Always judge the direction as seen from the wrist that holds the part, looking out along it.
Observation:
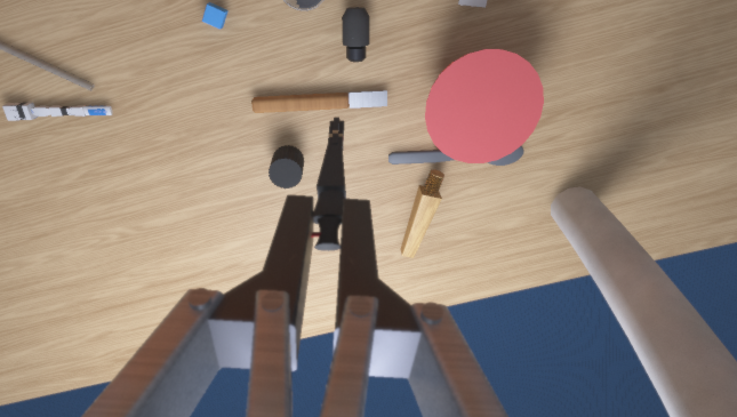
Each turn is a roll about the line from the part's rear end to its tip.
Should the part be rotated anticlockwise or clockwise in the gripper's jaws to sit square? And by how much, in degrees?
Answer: clockwise, 6°
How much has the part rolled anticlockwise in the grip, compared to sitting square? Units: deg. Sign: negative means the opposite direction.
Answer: 6
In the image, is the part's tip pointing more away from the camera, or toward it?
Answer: away
